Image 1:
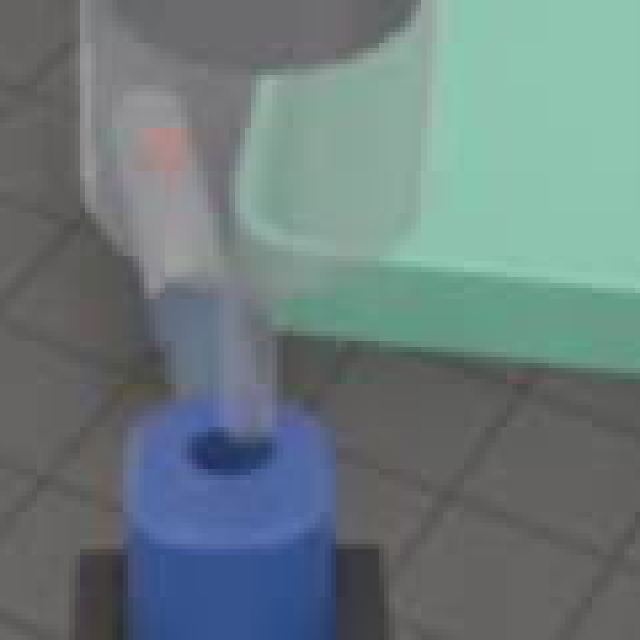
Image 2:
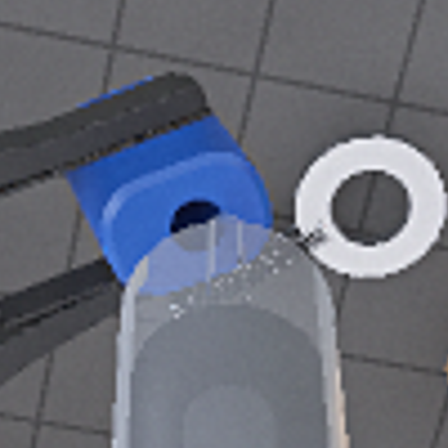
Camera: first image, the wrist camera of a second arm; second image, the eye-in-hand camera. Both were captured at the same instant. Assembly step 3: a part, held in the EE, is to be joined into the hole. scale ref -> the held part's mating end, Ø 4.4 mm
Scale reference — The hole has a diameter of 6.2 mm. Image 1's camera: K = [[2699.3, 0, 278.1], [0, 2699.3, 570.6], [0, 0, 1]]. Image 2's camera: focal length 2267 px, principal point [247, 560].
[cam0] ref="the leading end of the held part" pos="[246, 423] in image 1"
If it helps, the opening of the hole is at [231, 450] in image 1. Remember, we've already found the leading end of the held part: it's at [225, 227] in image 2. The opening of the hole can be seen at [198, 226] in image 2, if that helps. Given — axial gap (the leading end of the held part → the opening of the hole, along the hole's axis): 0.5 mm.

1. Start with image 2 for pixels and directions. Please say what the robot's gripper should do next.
Tilt the part's back end 12.0 deg right and 5.8 deg up in the image, pivoting on its tip. Shift the part 2.9 mm left. Then guide it straight in.
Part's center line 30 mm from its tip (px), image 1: [258, 72]
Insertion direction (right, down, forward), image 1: [0.01, 0.82, 0.57]
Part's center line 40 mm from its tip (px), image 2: [229, 408]
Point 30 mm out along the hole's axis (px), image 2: [261, 325]
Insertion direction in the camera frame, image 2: [-0.23, -0.45, 0.86]
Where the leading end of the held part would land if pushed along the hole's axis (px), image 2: [224, 226]
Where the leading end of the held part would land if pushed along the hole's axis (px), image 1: [246, 429]
